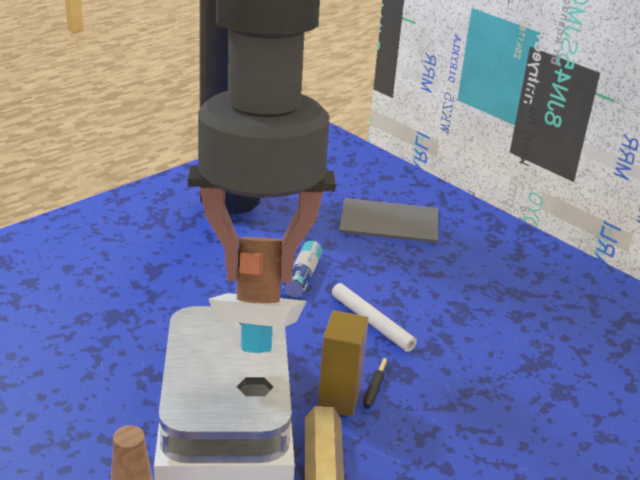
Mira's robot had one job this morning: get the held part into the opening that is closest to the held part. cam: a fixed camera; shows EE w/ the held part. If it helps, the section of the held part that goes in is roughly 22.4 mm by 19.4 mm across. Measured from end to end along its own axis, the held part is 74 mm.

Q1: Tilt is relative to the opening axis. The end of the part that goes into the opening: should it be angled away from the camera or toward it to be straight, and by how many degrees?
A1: Away from the camera, 22.3°
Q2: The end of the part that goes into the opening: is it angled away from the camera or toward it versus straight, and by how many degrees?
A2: Toward the camera, 22.3°
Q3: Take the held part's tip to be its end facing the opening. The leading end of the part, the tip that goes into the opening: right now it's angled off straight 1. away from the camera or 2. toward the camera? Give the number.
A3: 2
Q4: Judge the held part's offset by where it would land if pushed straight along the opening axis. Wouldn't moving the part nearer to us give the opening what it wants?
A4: Yes
